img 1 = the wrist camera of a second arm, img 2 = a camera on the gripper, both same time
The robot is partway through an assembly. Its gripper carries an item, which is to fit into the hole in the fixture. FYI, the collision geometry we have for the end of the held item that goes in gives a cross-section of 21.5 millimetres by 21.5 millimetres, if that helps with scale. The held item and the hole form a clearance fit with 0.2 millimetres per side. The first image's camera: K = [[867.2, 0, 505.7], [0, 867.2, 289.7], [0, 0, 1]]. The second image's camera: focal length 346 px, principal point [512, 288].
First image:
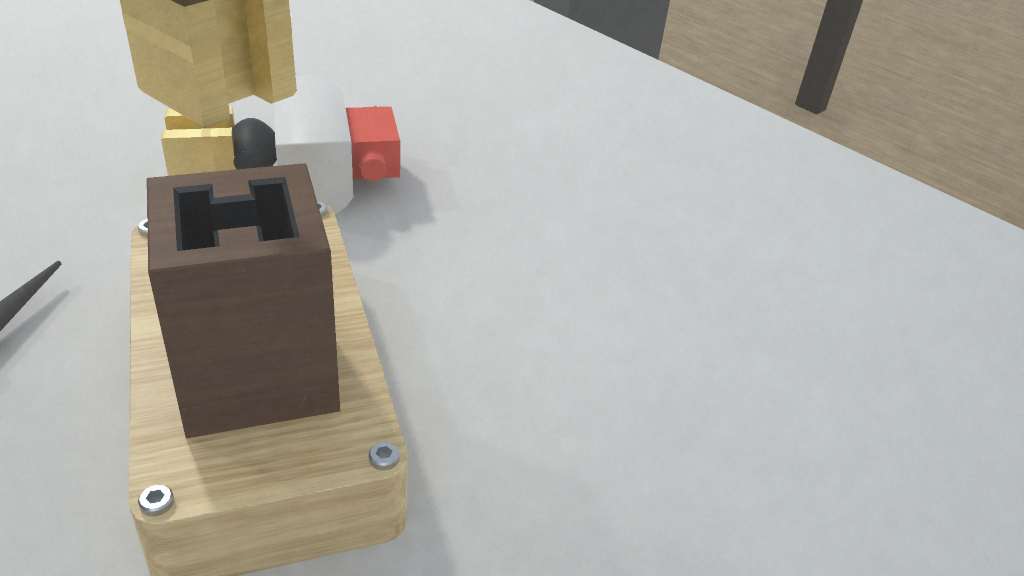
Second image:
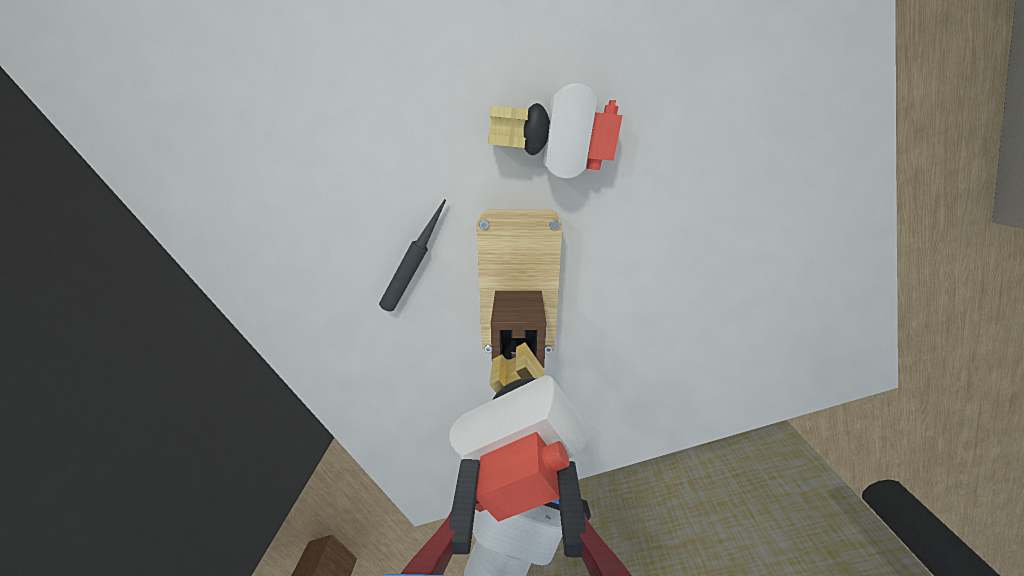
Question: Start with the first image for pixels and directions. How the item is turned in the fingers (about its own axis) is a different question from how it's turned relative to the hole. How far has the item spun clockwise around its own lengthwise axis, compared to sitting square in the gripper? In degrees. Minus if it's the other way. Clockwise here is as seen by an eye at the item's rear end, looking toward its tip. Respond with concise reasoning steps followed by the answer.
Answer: Across its tip, its midline runs from [173, 109] to [261, 79]
Square in the fingers, that would run from [164, 98] to [271, 90]
So it's rolled about 32° counterclockwise
Answer: -32
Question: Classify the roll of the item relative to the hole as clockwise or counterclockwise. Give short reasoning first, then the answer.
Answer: Across its tip, its midline runs from [173, 109] to [261, 79]
Matched to the hole, that would run from [164, 98] to [271, 90]
So it's rolled about 32° counterclockwise
Answer: Counterclockwise
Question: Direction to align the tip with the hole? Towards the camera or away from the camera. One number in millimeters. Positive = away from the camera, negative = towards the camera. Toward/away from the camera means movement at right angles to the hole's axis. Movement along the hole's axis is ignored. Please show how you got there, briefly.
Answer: The first image: tip at [218, 93], hole at [234, 211]
The second image: tip at [518, 363], hole at [518, 346]
Let g be the gap along the axis, d the offset away from the first image's camera, and s the offset to the right in the first image
s ≈ 0.1 mm
In the first image it looks 23.3 mm out along the axis: 0.84 g + 0.55 d = 23.3
In the second image it looks 9.9 mm out along the axis: 0.56 g - 0.83 d + 0.01 s = 9.9
Solving: g = 24.7 mm, d = 4.7 mm
Answer: -4.7
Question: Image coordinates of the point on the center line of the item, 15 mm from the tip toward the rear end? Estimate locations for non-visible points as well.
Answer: [207, 19]
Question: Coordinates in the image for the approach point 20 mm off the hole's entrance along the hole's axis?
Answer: [222, 126]
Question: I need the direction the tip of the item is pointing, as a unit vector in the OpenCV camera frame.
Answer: [-0.07, 0.79, 0.61]
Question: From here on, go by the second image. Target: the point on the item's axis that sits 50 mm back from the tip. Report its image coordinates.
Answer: [518, 431]
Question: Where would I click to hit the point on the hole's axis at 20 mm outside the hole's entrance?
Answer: [518, 365]
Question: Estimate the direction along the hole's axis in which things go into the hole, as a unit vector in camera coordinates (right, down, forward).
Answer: [0.02, -0.41, 0.91]
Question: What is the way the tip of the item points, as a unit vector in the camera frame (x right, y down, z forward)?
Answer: [0.02, -0.39, 0.92]
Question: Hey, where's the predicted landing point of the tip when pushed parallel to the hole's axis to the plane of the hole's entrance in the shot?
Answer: [518, 339]
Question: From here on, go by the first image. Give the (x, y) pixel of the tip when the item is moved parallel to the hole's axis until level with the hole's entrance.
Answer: [233, 199]
